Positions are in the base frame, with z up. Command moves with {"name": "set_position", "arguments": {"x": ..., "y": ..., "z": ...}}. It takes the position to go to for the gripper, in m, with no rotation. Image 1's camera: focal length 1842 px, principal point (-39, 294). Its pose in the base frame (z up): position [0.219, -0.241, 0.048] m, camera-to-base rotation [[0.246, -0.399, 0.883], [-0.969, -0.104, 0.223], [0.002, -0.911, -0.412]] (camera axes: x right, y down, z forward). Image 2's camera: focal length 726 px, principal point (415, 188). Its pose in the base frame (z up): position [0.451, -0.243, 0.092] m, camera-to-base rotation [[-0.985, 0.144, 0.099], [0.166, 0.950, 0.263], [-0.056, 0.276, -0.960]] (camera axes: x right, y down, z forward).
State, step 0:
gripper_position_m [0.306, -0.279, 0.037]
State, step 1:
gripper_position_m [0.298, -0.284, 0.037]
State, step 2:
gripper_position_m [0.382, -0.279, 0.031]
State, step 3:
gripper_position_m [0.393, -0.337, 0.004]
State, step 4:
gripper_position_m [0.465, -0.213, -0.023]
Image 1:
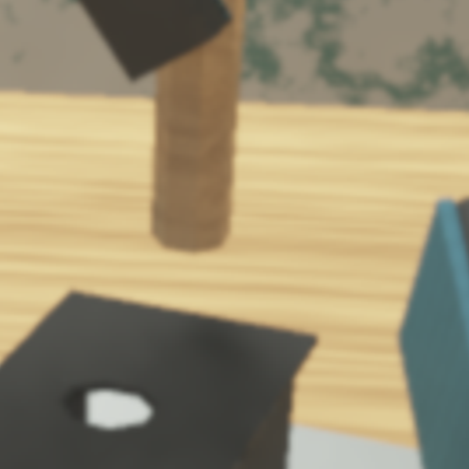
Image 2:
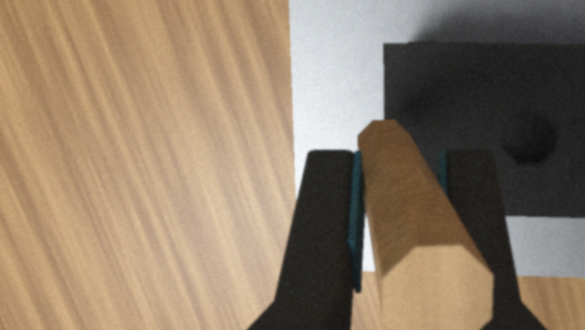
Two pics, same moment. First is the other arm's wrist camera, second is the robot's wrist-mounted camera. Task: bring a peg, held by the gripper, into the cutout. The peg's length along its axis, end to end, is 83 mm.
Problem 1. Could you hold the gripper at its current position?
{"name": "set_position", "arguments": {"x": 0.465, "y": -0.213, "z": -0.023}}

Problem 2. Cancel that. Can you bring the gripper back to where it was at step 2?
{"name": "set_position", "arguments": {"x": 0.382, "y": -0.279, "z": 0.031}}

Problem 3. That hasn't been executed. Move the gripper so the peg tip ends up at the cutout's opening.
{"name": "set_position", "arguments": {"x": 0.434, "y": -0.207, "z": -0.036}}
